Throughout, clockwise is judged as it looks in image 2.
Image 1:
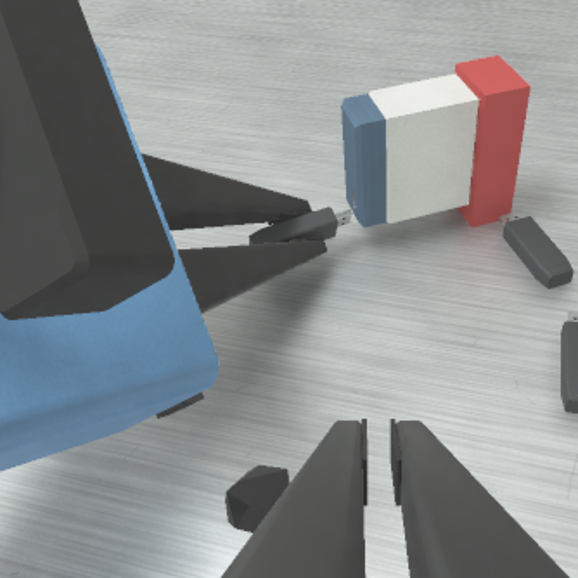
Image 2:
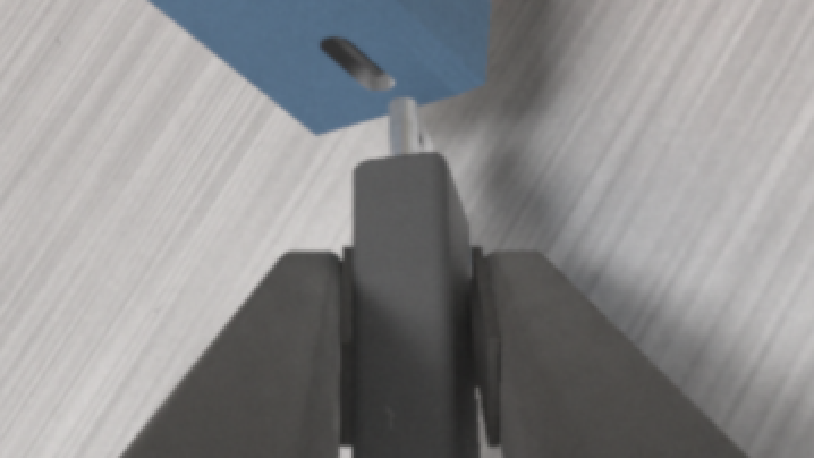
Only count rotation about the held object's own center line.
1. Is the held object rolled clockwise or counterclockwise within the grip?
counterclockwise
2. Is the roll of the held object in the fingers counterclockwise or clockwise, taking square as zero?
counterclockwise
